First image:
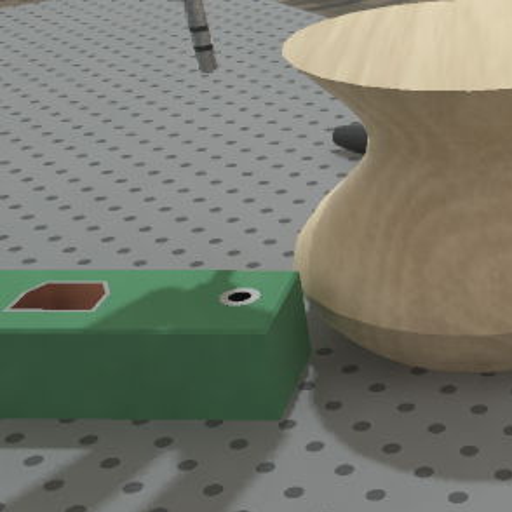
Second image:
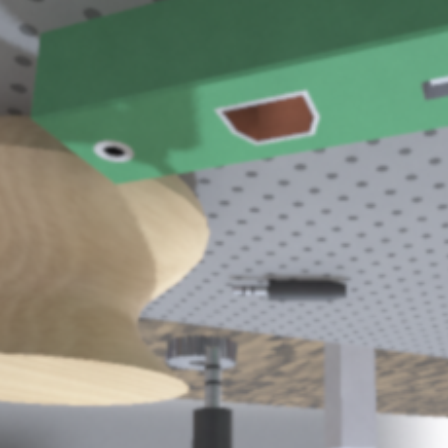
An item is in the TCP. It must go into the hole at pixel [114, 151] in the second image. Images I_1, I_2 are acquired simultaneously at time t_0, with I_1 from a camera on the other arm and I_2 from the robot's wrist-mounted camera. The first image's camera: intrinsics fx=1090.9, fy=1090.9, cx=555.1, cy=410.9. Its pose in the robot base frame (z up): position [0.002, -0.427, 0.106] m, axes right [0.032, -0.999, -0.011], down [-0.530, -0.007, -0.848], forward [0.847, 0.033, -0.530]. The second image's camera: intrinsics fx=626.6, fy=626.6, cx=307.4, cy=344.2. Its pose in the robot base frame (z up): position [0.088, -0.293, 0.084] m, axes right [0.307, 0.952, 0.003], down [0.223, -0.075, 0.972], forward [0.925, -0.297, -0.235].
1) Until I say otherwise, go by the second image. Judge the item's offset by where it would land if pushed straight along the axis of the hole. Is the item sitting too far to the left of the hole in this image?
No
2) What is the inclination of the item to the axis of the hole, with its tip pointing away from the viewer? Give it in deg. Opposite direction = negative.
3
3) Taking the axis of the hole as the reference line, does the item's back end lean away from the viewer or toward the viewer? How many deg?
Toward, 3°
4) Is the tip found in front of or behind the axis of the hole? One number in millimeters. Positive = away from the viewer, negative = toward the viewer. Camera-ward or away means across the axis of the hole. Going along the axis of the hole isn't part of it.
20.1
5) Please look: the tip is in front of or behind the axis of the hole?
Behind
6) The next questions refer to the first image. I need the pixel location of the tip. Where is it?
(209, 71)
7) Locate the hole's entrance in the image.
(239, 296)
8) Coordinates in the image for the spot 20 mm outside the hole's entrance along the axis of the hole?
(220, 193)
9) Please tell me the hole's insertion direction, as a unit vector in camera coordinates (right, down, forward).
[0.01, 0.85, 0.53]
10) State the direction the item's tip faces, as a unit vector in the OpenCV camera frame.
[0.06, 0.83, 0.56]
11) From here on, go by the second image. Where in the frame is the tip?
(213, 347)
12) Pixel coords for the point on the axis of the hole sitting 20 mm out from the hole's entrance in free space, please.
(106, 247)
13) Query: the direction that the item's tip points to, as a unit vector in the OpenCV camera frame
[-0.04, -0.96, 0.28]
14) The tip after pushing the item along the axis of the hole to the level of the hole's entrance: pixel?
(217, 208)
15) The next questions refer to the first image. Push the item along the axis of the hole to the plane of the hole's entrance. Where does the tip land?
(238, 235)
